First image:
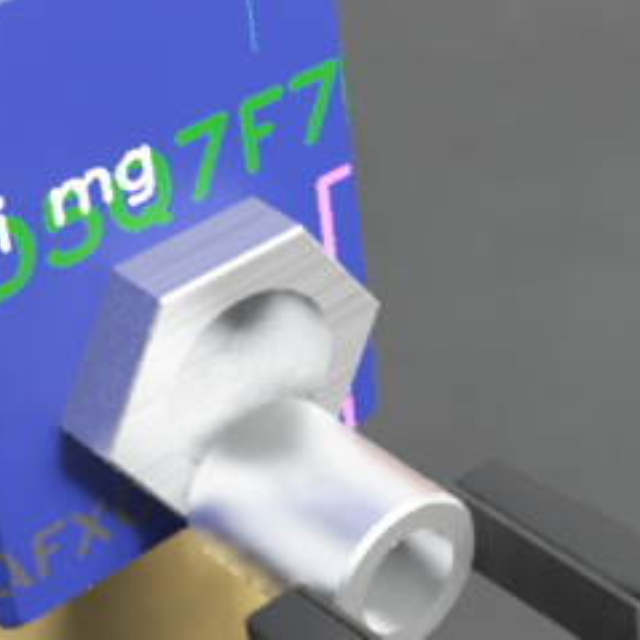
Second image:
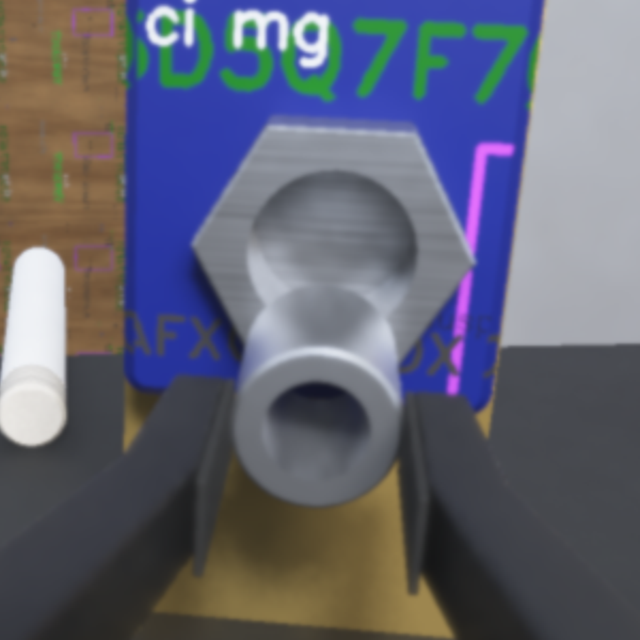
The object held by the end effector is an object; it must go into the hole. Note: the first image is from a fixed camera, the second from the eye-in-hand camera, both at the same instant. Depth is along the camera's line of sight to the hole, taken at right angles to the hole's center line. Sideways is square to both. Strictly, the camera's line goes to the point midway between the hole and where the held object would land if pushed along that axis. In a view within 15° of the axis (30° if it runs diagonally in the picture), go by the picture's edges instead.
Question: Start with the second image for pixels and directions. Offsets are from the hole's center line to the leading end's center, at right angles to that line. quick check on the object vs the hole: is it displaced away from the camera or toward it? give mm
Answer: away from the camera, 14.4 mm
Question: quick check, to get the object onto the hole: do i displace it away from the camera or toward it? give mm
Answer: toward the camera, 14.4 mm
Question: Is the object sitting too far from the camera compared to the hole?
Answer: Yes
